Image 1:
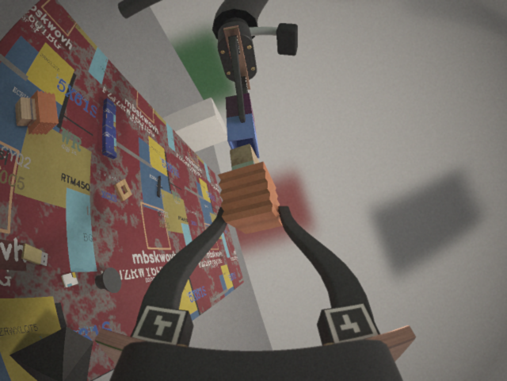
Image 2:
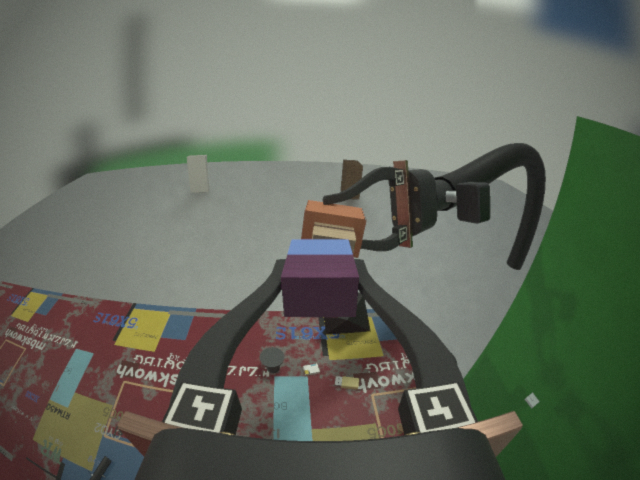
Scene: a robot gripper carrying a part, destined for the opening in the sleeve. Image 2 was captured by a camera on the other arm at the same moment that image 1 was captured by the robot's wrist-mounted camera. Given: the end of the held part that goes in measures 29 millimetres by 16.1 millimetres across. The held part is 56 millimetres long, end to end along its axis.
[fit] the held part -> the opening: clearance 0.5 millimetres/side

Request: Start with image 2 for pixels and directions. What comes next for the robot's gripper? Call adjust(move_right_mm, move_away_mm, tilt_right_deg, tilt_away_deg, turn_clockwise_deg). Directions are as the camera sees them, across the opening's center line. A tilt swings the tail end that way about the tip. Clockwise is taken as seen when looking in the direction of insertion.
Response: adjust(-8.4, 0.4, -3, 3, 8)
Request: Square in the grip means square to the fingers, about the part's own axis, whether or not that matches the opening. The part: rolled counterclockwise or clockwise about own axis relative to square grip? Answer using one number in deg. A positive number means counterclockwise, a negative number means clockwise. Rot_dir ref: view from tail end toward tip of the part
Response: +15
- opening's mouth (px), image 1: (244, 150)
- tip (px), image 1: (245, 155)
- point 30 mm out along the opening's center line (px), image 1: (248, 182)
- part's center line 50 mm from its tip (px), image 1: (255, 216)
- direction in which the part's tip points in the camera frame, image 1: [-0.16, -0.90, 0.40]
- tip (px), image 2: (332, 248)
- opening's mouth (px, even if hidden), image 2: (319, 255)
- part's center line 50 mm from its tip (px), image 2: (332, 222)
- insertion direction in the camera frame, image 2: [0.00, 0.34, -0.94]
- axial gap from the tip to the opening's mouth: 10.8 mm
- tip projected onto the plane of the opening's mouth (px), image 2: (333, 254)
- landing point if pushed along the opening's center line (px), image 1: (244, 144)
